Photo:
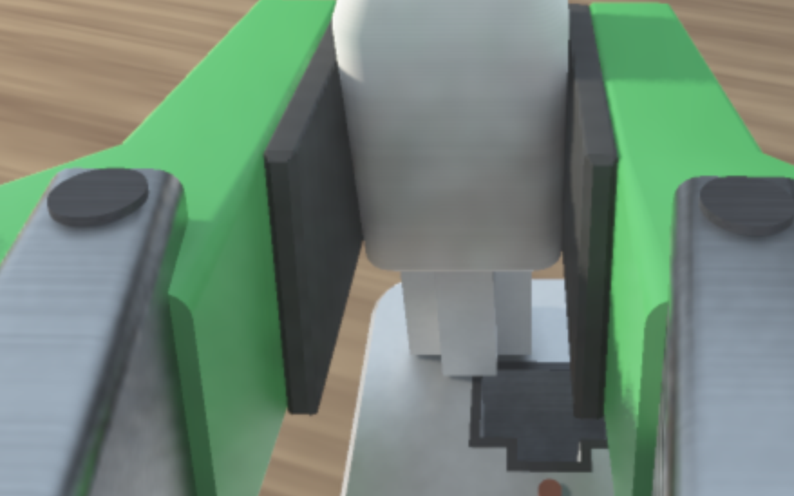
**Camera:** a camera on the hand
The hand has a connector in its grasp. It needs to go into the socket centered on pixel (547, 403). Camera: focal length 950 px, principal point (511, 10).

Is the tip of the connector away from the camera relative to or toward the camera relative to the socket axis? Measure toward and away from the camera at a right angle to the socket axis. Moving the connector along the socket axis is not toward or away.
away

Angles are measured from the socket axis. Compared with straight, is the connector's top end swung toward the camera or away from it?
The top end is swung toward the camera.

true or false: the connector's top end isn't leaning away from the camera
true

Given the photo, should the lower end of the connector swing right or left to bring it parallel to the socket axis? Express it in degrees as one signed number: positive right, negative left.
-1

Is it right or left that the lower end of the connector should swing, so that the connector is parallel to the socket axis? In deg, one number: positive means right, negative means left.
-1

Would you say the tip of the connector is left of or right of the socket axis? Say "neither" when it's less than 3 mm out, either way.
left

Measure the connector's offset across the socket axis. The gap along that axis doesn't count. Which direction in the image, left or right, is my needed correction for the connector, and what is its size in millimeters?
Right, 7.2 mm

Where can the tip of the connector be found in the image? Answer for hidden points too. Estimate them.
(472, 327)

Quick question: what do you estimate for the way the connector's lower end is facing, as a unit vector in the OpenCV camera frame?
[0.01, 0.82, 0.57]

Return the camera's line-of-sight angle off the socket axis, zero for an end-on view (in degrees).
36°

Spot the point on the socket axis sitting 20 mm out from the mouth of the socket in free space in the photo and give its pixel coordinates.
(553, 244)

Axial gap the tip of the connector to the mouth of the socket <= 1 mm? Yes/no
yes

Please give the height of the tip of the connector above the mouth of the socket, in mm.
0.5 mm

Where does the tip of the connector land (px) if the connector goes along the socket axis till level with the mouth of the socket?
(472, 330)
